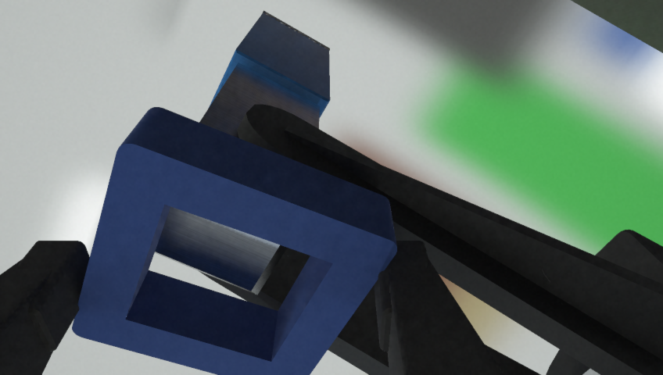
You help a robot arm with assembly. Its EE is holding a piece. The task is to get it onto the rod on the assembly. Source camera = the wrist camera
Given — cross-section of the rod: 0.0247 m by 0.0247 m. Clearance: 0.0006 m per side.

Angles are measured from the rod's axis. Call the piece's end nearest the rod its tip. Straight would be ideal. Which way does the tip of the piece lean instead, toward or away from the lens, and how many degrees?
Toward the lens, 5°

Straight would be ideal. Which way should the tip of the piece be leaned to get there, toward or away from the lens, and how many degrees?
Away from the lens, 5°

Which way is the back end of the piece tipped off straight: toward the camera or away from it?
The back end is tipped away from the camera.

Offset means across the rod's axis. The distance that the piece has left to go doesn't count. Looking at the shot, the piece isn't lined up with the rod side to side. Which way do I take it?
Left

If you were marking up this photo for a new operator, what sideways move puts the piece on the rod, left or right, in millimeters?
Left, 3.1 mm

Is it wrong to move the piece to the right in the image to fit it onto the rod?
Yes

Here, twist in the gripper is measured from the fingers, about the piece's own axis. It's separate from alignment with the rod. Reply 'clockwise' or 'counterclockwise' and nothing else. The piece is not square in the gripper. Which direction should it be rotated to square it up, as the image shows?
counterclockwise

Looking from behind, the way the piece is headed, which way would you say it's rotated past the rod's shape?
Counterclockwise.

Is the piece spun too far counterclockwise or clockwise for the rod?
Counterclockwise

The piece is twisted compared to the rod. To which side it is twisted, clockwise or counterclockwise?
Counterclockwise
